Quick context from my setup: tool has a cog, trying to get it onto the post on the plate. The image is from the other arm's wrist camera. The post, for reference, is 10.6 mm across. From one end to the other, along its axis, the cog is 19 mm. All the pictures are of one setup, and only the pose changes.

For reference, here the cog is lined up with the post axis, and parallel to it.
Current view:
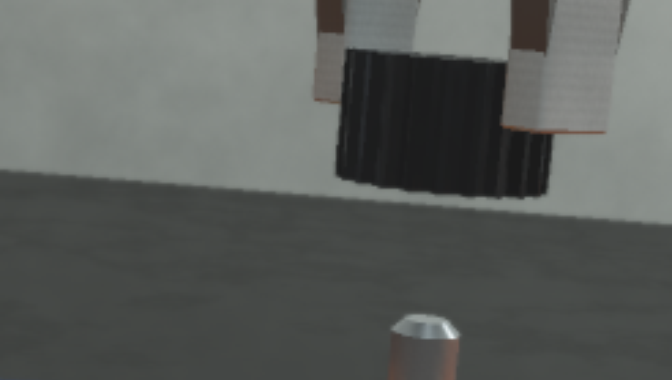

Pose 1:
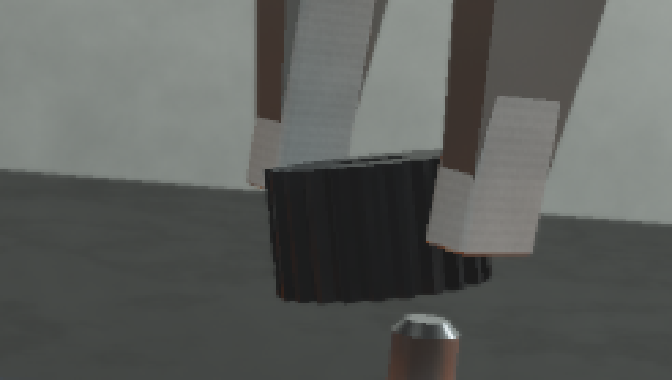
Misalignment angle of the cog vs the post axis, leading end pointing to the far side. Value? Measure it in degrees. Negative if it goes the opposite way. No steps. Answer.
-2

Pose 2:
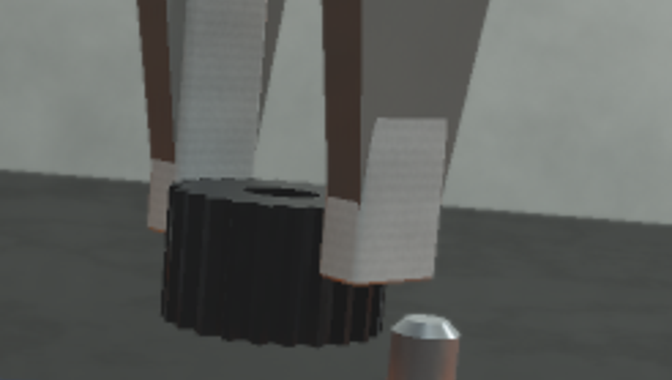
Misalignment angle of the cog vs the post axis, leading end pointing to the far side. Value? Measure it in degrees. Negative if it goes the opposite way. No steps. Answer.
0

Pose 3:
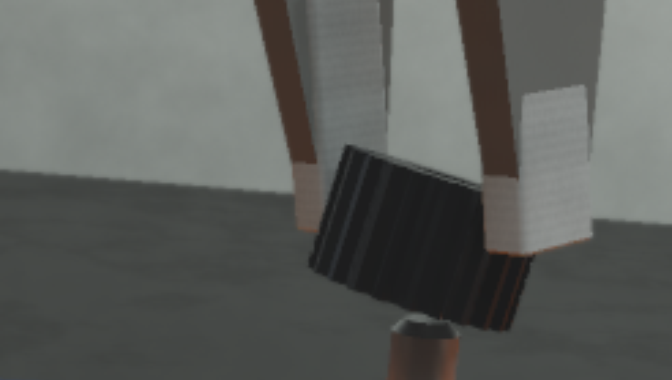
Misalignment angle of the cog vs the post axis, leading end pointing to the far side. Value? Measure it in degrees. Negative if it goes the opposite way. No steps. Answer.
-3

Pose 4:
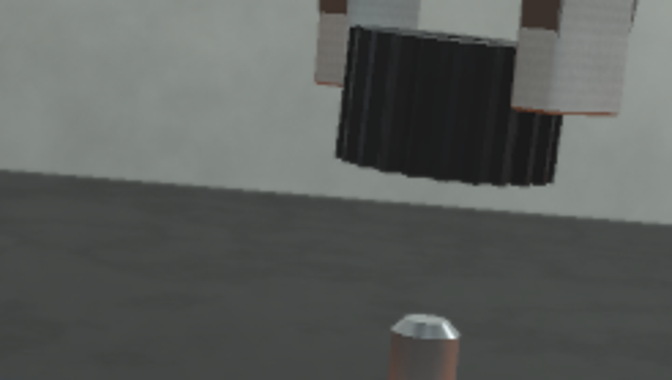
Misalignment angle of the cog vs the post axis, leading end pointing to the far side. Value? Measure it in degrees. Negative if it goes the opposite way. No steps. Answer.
2
